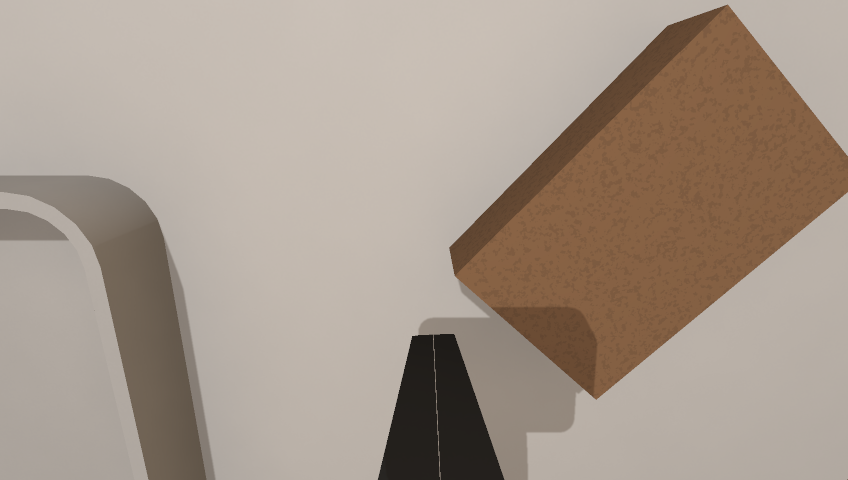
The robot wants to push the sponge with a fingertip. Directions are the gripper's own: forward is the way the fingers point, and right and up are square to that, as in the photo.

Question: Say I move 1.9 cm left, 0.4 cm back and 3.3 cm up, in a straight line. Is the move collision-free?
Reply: Yes.

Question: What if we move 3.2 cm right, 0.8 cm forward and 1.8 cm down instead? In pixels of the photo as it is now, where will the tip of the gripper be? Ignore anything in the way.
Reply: [518, 357]

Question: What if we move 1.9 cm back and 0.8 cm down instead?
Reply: [436, 397]

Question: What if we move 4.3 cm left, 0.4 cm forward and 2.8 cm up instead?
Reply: [297, 271]
